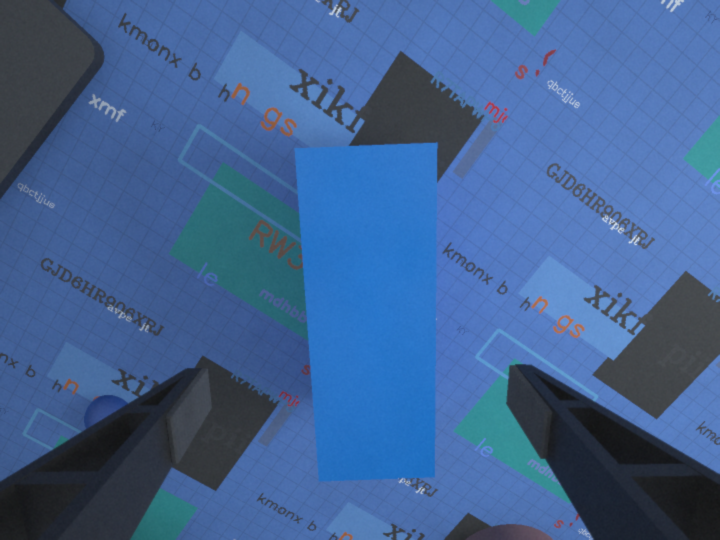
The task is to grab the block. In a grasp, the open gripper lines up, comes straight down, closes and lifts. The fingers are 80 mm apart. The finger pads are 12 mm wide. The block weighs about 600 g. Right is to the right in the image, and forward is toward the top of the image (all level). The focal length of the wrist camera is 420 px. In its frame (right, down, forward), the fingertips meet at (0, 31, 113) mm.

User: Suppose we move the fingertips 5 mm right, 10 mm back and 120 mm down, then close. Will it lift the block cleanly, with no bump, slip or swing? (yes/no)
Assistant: yes

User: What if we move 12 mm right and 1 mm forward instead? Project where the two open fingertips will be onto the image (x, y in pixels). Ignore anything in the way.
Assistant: (254, 385) and (551, 381)

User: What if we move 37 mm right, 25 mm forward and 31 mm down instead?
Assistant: (348, 270) and (593, 268)
